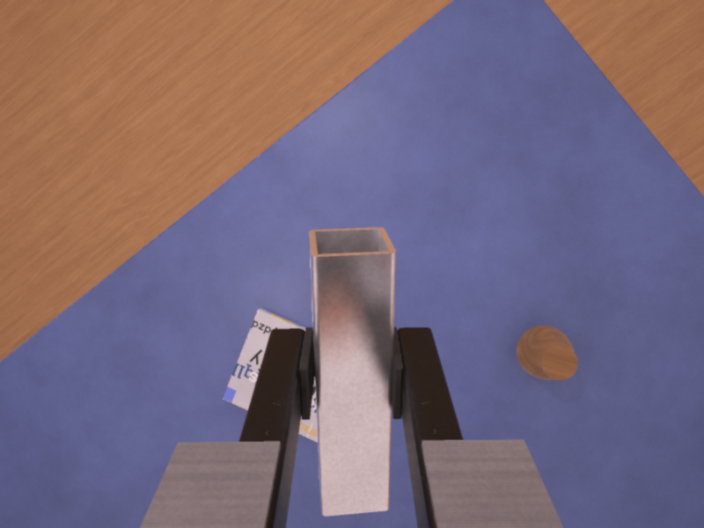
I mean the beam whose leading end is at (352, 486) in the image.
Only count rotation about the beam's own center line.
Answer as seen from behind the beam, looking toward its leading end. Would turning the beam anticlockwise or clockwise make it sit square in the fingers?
Clockwise

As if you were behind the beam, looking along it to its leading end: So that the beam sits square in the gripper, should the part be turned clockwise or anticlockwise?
Clockwise

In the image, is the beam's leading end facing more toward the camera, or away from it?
Away
